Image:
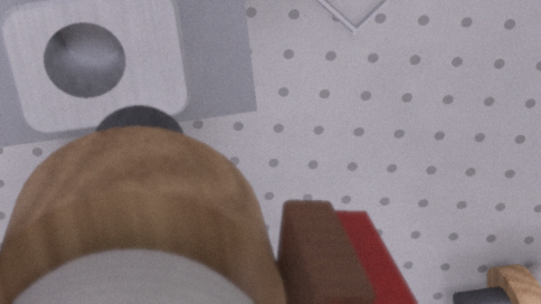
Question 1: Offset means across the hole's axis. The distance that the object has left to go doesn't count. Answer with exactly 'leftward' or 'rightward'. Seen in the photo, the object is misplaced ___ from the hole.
rightward
